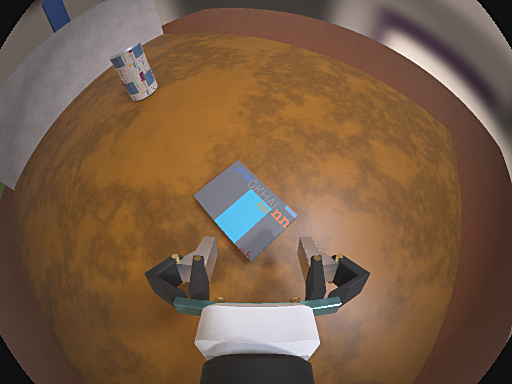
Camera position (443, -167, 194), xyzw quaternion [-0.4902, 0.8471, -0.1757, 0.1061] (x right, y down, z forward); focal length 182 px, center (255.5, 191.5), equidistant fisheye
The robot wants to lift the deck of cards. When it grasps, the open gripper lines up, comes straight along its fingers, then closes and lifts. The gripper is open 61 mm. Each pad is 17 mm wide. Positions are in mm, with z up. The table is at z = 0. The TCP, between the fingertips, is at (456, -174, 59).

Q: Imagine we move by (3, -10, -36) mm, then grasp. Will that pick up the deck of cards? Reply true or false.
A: false

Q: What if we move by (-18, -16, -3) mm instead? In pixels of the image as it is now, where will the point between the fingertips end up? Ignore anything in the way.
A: (287, 257)

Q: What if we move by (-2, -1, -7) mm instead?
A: (260, 249)

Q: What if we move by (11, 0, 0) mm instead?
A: (250, 234)

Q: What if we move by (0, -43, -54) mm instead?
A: (292, 231)
